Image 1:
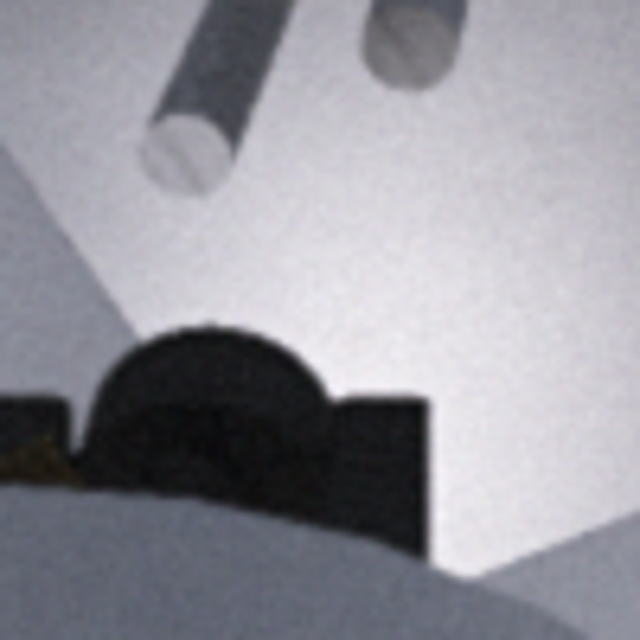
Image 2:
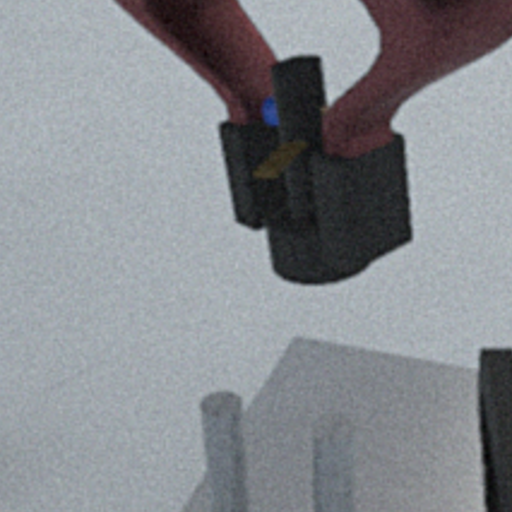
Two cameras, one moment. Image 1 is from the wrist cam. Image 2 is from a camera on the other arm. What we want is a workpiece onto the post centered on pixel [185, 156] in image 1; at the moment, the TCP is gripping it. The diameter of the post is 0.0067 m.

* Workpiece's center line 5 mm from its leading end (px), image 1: (205, 483)
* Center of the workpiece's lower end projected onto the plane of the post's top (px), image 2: (325, 393)
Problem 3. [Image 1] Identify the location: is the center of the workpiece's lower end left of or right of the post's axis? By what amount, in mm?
Right, 8.1 mm
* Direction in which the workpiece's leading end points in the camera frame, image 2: [0.08, 0.87, 0.48]
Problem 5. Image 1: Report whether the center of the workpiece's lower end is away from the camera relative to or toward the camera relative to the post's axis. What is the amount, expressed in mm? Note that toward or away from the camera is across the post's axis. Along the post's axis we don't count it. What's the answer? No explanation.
Away, 1.8 mm
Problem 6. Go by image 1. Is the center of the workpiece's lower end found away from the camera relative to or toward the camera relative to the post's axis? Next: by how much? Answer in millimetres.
Away, 1.8 mm
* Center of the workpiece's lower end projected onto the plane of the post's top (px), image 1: (285, 217)
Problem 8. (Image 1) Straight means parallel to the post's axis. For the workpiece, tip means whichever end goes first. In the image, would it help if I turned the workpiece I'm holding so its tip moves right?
Yes
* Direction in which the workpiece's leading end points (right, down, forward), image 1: [0.00, -0.30, 0.95]
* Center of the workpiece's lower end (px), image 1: (214, 433)
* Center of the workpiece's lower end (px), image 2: (323, 261)
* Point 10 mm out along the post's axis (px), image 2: (332, 374)
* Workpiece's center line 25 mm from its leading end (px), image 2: (300, 95)
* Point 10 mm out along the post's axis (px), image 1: (152, 233)
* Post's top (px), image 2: (333, 426)
